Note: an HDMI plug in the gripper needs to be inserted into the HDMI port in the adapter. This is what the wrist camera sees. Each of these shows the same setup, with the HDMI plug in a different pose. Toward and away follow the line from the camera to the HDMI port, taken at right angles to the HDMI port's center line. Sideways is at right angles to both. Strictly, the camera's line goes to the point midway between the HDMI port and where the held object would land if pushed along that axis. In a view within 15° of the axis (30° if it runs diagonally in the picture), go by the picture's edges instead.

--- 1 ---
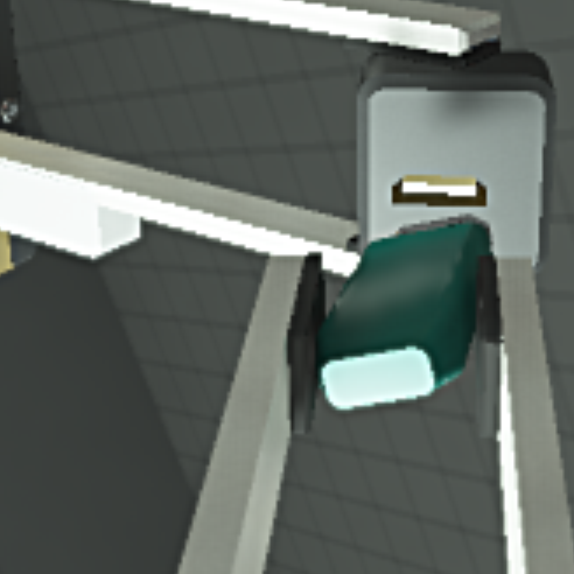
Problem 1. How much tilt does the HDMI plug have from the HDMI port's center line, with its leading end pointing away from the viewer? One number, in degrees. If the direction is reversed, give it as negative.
3.8
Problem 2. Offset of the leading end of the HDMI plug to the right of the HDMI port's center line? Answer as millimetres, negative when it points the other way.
0.1
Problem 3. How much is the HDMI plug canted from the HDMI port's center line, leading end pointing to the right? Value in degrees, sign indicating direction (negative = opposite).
7.7
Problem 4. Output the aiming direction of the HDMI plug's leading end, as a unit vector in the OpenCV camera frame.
[0.15, -0.35, 0.93]
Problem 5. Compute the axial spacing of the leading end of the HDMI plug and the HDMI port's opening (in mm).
21.6 mm

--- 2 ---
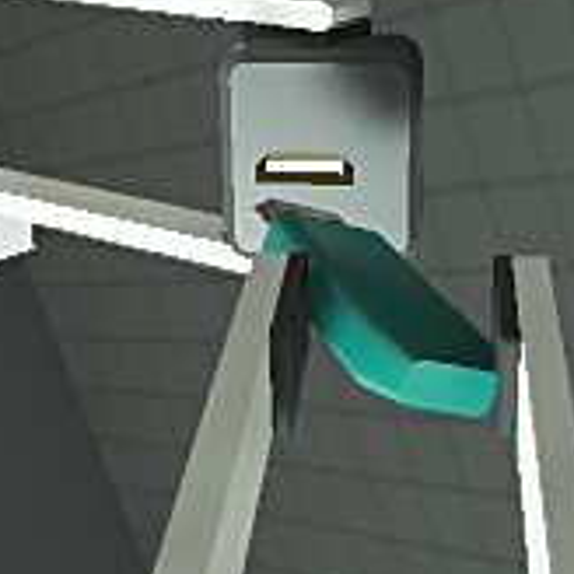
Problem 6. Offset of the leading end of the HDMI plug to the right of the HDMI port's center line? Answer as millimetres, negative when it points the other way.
1.5
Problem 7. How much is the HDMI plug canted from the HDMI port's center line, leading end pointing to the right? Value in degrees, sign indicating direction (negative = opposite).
-26.1
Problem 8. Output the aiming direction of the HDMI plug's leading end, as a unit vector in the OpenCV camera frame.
[-0.41, -0.41, 0.81]
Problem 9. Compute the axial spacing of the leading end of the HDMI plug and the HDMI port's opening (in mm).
21.0 mm

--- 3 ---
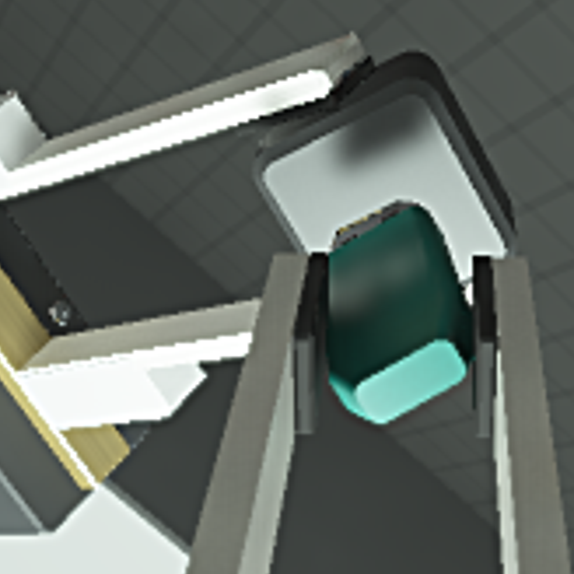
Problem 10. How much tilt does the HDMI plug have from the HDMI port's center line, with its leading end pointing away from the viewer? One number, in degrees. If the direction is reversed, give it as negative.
3.8
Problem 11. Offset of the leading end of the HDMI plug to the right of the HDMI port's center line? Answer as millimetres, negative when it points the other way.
0.0
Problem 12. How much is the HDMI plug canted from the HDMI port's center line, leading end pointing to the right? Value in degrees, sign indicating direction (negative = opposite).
-6.4
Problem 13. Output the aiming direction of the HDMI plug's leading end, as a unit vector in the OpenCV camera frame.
[-0.11, -0.37, 0.92]
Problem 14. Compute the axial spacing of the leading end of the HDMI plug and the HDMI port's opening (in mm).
11.6 mm

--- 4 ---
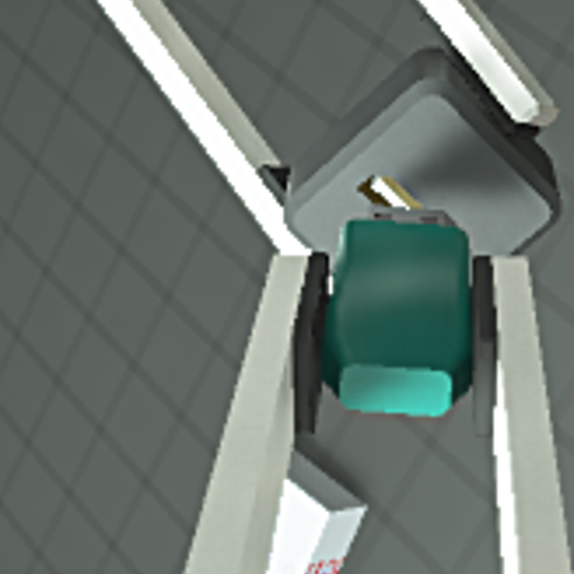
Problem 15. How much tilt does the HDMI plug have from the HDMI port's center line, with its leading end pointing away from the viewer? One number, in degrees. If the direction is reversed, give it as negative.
2.6
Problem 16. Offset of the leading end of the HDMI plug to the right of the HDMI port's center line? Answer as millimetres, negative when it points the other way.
0.3
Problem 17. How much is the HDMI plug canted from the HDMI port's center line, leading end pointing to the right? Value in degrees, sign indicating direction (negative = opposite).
1.1
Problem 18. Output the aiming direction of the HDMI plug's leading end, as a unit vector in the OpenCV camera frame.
[0.01, -0.41, 0.91]
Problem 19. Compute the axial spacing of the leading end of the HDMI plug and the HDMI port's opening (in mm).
9.5 mm

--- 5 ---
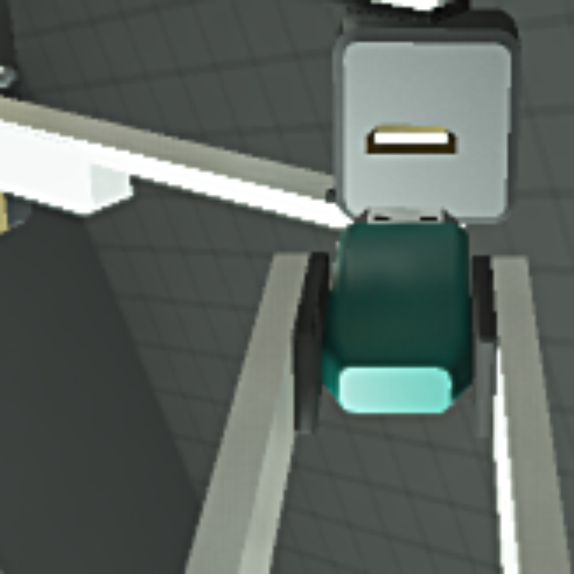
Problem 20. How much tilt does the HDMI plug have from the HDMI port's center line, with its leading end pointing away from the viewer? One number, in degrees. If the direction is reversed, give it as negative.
0.0
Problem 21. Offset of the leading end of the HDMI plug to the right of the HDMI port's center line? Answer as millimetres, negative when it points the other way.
0.0
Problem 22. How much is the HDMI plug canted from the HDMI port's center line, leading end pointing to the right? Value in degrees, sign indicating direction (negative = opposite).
0.0
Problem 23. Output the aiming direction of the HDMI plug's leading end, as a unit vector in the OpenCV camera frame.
[0.01, -0.41, 0.91]
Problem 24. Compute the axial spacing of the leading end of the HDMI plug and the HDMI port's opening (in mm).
35.1 mm

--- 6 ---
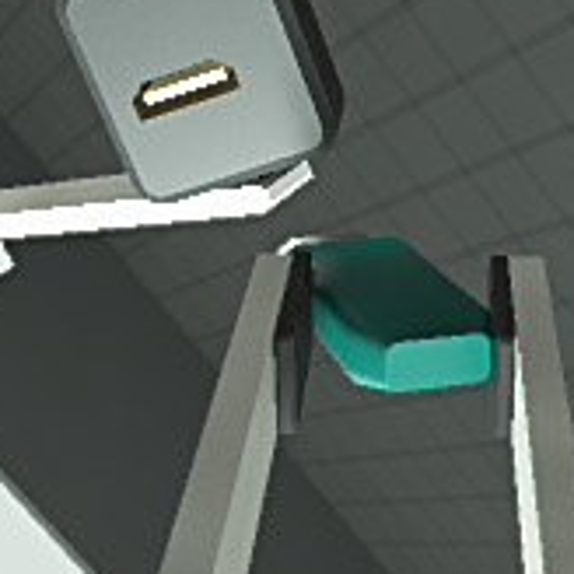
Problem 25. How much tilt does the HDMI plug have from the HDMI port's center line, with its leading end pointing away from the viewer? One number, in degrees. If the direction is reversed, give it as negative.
13.9
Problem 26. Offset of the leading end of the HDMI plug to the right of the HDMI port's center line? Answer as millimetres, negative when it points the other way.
25.5
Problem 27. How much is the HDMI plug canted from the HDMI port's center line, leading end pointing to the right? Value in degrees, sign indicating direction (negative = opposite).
-14.6
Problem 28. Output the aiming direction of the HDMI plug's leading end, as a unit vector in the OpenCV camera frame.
[-0.31, -0.27, 0.91]
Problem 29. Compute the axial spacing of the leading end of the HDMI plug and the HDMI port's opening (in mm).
2.6 mm

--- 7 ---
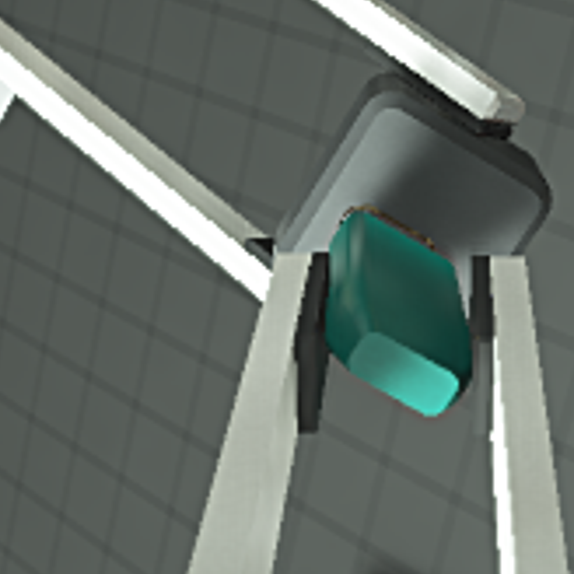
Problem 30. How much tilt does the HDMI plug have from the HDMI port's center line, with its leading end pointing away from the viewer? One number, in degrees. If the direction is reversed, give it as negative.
0.0
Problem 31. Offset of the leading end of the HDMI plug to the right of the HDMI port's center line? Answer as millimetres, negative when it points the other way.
-0.1
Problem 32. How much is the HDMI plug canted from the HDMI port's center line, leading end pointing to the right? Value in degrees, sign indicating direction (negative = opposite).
-0.1
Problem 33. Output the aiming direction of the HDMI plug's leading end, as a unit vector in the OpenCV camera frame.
[-0.05, -0.32, 0.94]
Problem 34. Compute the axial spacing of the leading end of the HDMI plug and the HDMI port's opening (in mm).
1.3 mm

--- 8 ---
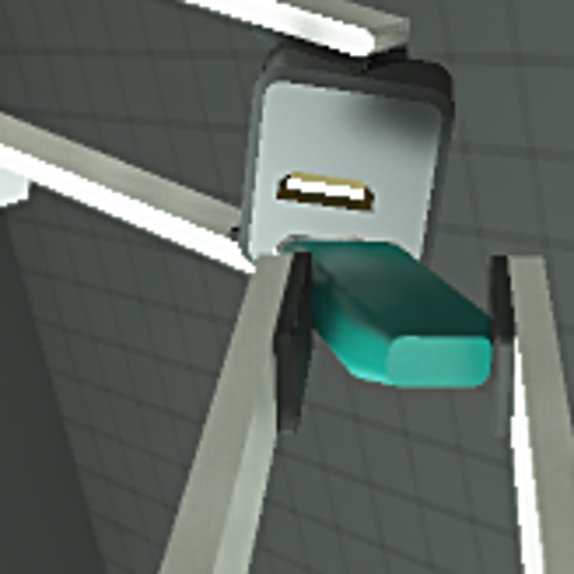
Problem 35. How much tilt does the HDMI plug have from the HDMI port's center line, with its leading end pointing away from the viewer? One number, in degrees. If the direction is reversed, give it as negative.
12.3
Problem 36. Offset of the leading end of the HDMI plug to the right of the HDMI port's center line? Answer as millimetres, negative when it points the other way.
1.4
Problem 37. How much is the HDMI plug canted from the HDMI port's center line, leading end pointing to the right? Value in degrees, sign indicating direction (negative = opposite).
-17.2
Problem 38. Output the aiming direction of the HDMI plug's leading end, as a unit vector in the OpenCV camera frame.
[-0.32, -0.26, 0.91]
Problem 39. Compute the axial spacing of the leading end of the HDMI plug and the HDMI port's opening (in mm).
20.4 mm
